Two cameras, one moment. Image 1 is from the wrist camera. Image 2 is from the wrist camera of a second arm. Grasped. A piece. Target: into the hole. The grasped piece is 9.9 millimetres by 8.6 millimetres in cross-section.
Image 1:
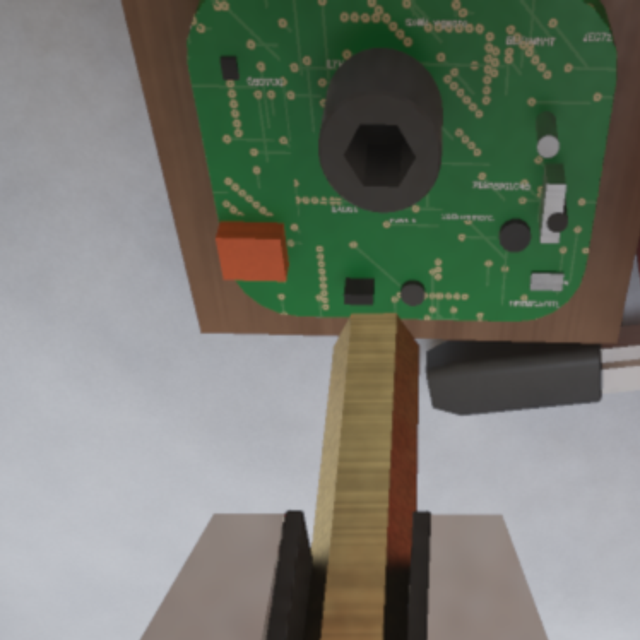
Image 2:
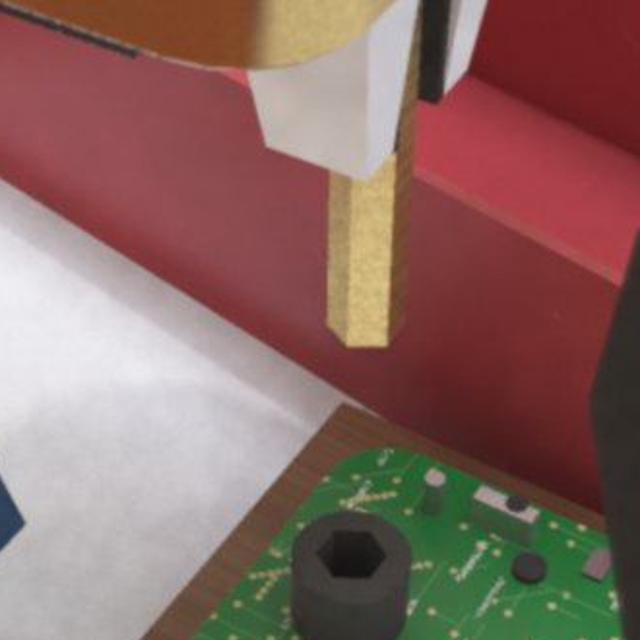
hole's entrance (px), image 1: (379, 156)
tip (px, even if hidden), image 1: (376, 343)
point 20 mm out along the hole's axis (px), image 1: (371, 237)
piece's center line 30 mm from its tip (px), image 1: (364, 539)
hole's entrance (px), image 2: (351, 554)
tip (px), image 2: (365, 327)
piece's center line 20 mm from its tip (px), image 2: (370, 202)
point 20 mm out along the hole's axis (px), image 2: (357, 459)
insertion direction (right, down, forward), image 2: [0.02, 0.69, 0.72]
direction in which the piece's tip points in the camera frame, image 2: [0.04, 0.72, 0.70]
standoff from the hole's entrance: 42.5 mm
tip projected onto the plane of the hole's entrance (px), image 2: (352, 542)
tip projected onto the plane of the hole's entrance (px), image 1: (393, 149)
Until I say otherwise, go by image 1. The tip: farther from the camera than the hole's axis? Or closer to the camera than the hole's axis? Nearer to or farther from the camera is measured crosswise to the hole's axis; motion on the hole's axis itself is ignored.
closer
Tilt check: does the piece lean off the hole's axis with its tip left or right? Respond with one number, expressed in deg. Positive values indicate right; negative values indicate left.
-1
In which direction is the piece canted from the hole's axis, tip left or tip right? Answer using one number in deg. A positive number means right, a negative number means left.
-1
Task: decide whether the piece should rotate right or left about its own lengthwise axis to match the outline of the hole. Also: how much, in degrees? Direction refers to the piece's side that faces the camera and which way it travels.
right, 2°
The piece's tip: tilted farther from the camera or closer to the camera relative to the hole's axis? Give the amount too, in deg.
farther, 2°
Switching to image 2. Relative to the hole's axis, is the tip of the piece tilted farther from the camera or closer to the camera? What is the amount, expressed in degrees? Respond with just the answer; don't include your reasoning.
closer, 2°
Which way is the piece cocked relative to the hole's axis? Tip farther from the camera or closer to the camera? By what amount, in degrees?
closer, 2°
